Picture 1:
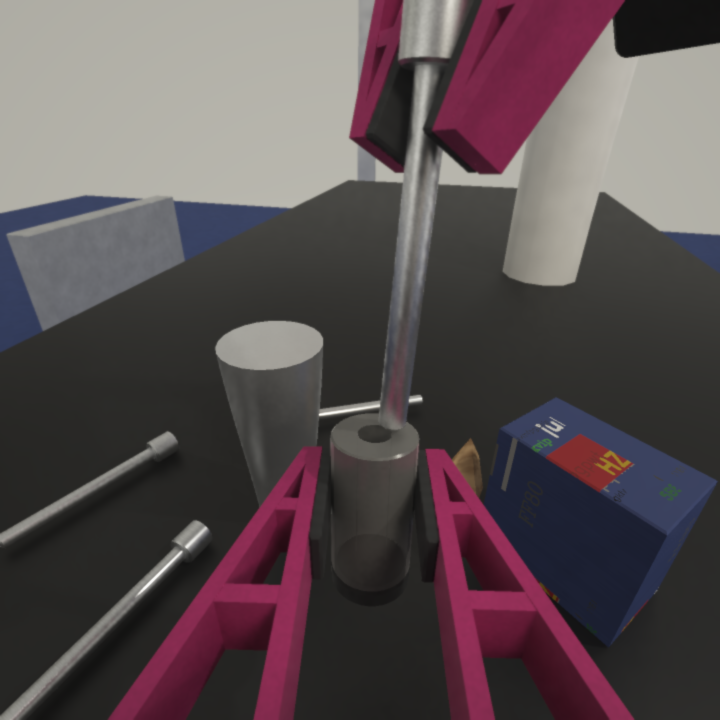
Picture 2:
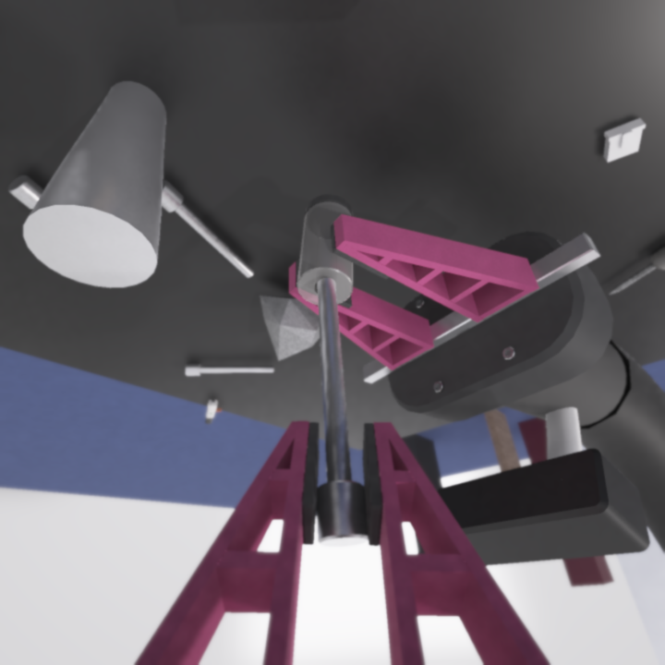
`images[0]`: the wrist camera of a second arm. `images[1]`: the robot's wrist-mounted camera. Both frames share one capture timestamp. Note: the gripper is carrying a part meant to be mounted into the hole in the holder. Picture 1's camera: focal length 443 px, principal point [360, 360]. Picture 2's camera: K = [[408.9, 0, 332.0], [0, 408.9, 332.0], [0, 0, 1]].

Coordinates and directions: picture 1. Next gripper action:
Tilt the part's rear end 3.3° left and 3.9° farther from the camera, pivoting on its tip. Shift the part 3.3 mm left and 2.1 mm closer to the camera. Then slide it straight in.
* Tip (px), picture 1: [391, 425]
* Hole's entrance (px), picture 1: [374, 433]
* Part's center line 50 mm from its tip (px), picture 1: [423, 157]
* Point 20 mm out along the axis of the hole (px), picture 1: [378, 339]
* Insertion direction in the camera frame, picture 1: [-0.02, 0.93, 0.37]
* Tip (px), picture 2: [326, 282]
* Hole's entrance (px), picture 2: [324, 288]
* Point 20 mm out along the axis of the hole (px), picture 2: [321, 339]
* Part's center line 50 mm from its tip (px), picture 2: [336, 435]
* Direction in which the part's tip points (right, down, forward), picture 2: [-0.06, -0.80, 0.60]
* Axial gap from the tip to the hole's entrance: 1.0 mm
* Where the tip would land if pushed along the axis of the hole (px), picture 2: [326, 280]
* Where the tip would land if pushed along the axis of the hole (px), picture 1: [391, 429]
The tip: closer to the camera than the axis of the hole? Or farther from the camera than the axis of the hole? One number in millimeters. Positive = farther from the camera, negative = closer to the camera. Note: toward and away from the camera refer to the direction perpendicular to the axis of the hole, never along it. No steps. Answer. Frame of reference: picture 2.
-3.9
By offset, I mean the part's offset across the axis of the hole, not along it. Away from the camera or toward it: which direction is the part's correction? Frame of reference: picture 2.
Away from the camera.
